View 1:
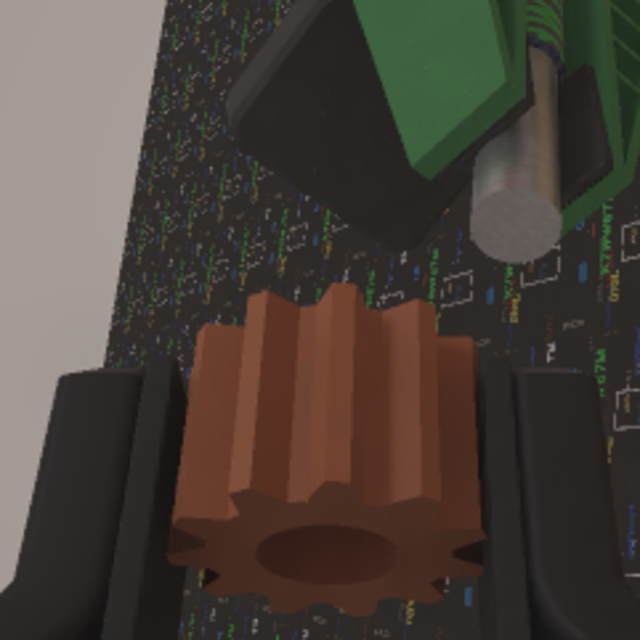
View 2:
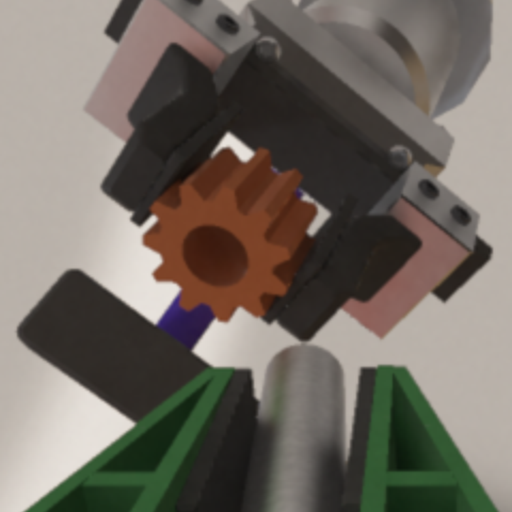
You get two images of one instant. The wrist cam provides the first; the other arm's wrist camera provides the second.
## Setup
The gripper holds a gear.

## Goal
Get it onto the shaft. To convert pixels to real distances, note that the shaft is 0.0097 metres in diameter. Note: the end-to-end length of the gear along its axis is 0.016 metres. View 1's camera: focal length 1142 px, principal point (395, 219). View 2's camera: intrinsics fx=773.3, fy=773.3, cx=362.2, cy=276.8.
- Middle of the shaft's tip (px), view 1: (515, 226)
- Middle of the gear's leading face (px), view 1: (335, 368)
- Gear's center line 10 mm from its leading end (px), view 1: (331, 477)
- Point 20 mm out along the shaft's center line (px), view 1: (511, 349)
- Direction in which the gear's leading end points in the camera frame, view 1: [0.00, -0.77, 0.64]
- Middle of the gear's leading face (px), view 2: (215, 256)
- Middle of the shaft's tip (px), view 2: (304, 380)
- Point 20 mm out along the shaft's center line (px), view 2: (309, 312)
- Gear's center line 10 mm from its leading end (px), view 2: (237, 228)
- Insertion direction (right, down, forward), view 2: [0.04, 0.36, -0.93]
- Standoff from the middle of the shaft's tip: 29.7 mm
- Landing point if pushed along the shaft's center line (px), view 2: (179, 341)
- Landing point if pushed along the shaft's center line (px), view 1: (377, 179)
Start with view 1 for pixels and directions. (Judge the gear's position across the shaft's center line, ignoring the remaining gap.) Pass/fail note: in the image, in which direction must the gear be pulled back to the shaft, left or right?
Right
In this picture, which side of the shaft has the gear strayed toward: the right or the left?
It has strayed toward the left.
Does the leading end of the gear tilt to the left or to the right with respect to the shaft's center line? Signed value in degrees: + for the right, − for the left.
-7
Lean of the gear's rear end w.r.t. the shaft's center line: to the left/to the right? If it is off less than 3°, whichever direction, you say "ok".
Right
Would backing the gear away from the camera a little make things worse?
No
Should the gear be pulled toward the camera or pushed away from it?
pushed
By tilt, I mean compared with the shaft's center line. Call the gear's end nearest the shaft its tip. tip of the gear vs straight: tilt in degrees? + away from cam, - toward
-15°
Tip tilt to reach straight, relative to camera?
15° away from the camera.
